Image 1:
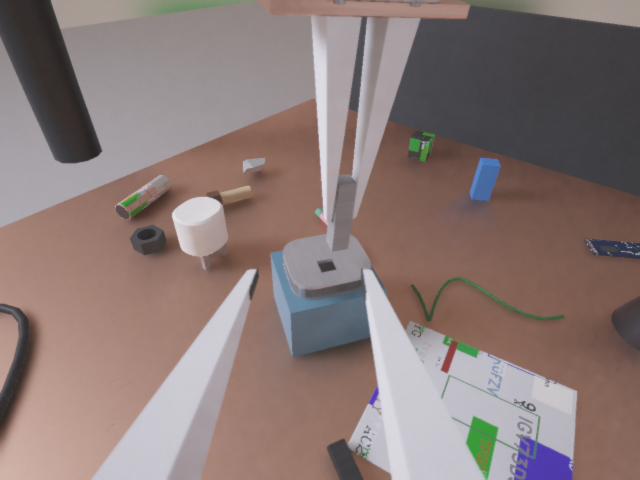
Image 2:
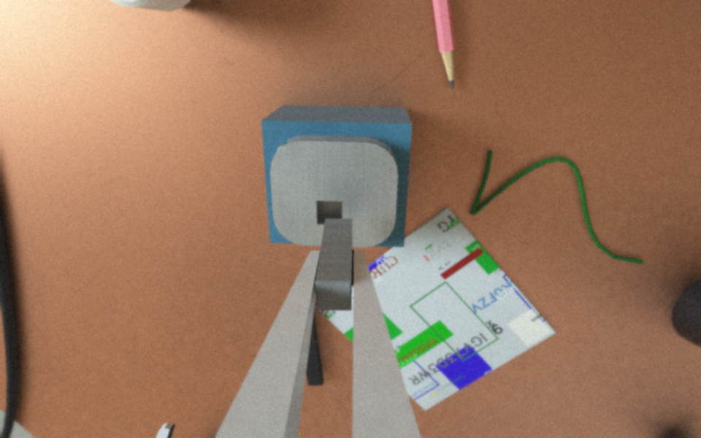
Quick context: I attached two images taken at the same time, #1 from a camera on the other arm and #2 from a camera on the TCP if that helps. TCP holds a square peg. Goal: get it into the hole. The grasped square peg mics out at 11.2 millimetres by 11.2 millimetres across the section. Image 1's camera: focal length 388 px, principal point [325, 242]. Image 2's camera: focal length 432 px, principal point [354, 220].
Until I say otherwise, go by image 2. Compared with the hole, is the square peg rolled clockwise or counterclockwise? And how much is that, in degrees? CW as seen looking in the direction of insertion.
Counterclockwise, 1 deg

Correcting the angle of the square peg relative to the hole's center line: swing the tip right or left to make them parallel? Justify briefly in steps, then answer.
Tip at [339, 230]
30 mm back along its center line: [336, 266]
If it were straight, that would be at [332, 264]
The difference has a component of 4.0 px right
At about 2.81 px/mm, that's 4.0 / 2.81 = 1.4 mm
Its rear end leans asin(1.4 / 30) = 3° that way, so its tip points left
So: Right
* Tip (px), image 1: [336, 245]
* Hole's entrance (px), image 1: [327, 265]
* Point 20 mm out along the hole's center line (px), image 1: [328, 242]
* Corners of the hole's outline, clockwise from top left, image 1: [316, 261], [332, 258], [338, 269], [321, 272]
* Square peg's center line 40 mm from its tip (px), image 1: [343, 193]
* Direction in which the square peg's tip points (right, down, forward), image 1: [-0.07, 0.77, 0.63]
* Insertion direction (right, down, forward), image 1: [-0.03, 0.77, 0.64]
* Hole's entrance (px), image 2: [329, 213]
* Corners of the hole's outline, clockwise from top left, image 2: [316, 200], [342, 201], [342, 225], [316, 224]
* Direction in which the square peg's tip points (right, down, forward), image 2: [0.00, -0.41, 0.91]
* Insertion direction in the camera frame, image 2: [0.05, -0.39, 0.92]
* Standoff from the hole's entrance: 16.7 mm
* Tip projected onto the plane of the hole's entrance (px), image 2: [342, 215]
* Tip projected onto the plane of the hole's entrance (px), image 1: [335, 264]

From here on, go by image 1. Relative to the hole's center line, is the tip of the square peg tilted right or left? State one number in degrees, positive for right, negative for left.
-3

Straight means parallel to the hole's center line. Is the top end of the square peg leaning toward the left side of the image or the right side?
Right side
